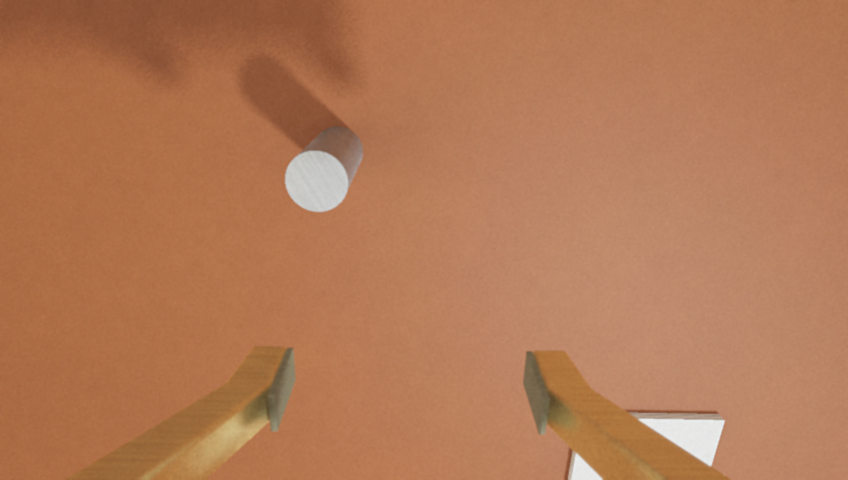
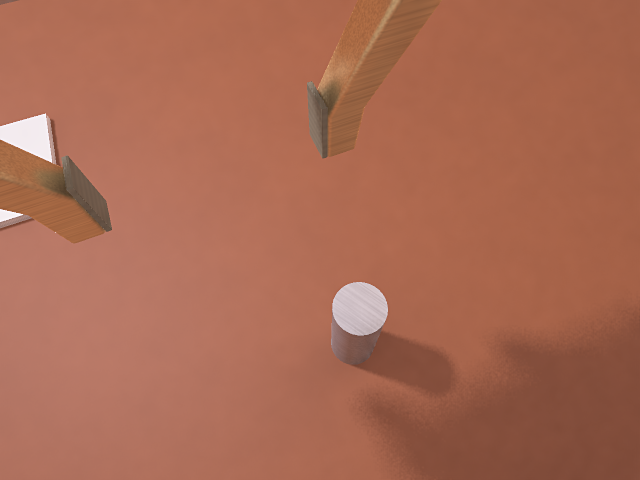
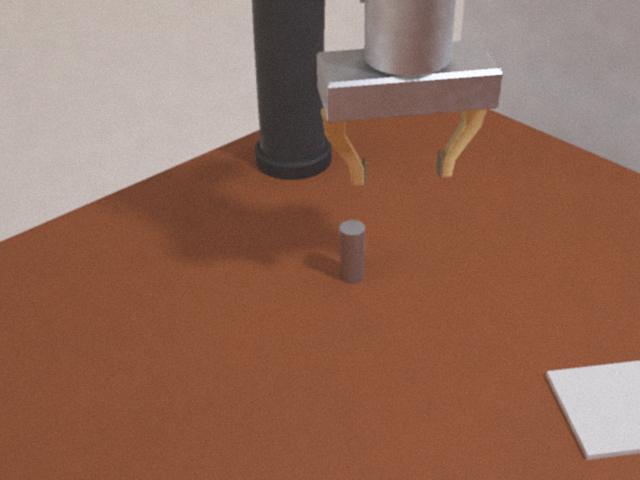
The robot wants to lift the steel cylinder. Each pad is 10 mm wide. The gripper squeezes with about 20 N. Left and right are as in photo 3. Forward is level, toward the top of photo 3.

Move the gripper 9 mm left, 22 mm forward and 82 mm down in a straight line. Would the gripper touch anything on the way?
Yes
